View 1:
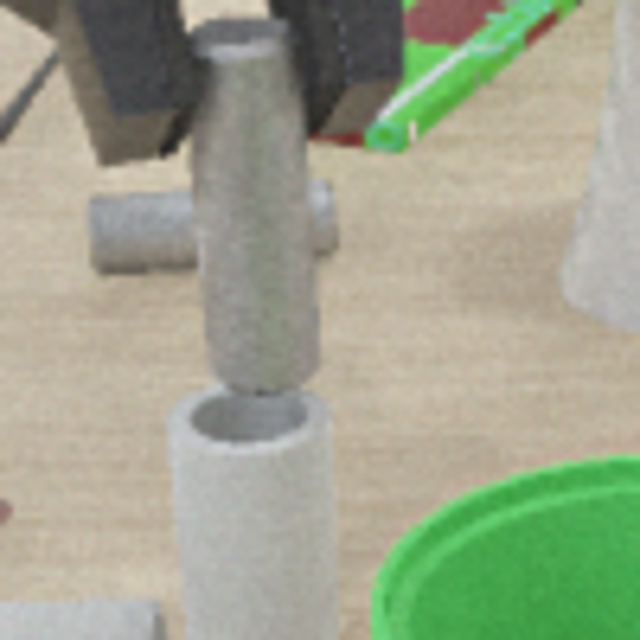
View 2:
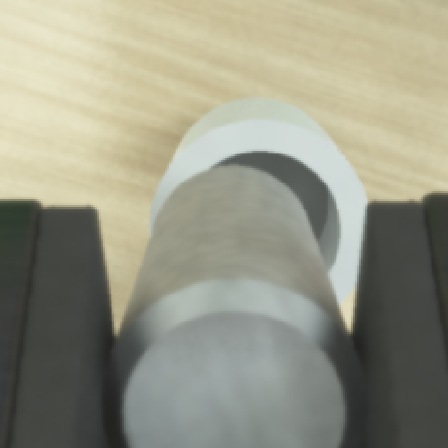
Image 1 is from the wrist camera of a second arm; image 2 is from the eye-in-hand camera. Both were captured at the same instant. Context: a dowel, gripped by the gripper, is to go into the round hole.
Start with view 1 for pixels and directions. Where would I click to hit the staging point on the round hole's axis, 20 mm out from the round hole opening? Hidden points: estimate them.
(236, 230)

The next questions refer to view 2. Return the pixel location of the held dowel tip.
(231, 243)

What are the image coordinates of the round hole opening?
(259, 233)

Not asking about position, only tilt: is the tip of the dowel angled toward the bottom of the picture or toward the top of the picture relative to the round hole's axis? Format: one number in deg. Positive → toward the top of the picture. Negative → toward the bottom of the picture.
+1.2

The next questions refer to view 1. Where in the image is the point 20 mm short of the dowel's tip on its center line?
(250, 184)

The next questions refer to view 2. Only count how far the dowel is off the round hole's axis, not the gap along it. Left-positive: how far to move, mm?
-2.0 mm

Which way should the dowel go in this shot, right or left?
It should go right.

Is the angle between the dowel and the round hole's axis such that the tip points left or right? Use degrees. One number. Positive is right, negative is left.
-0.7

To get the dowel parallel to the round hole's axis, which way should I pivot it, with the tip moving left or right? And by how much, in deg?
0.7° right

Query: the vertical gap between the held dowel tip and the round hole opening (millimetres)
4.2

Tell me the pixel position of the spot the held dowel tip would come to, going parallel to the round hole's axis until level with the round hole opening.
(232, 232)

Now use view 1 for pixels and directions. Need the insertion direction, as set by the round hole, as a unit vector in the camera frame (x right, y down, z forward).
[0.04, 0.84, 0.54]

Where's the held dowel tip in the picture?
(266, 375)

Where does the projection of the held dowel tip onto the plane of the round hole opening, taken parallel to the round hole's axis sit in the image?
(268, 413)

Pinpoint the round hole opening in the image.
(248, 416)
